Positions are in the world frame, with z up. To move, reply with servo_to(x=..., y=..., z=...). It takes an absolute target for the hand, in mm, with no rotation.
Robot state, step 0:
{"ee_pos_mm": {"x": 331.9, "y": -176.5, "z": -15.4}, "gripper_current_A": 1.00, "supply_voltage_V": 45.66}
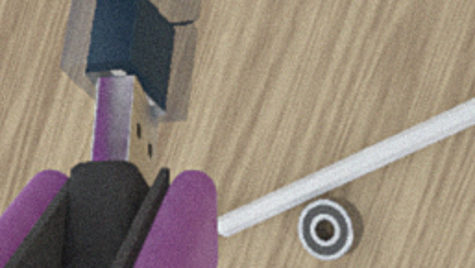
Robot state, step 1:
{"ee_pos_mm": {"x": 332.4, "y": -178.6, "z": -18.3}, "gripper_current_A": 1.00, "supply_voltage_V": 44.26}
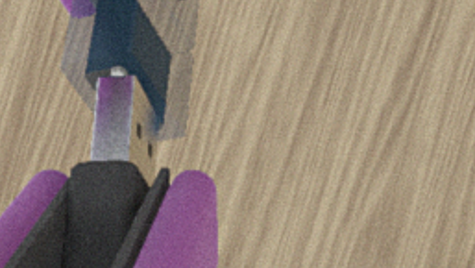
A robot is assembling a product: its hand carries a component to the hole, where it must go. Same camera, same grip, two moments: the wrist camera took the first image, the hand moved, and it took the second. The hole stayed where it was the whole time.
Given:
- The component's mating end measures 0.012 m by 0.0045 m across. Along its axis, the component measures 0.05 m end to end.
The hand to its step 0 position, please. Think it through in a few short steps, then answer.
Now at {"x": 332.4, "y": -178.6, "z": -18.3}
Move by {"x": -0.5, "y": 2.1, "z": 2.9}
x: 332.4 - 0.5 = 331.9
y: -178.6 + 2.1 = -176.5
z: -18.3 + 2.9 = -15.4
So: servo_to(x=331.9, y=-176.5, z=-15.4)
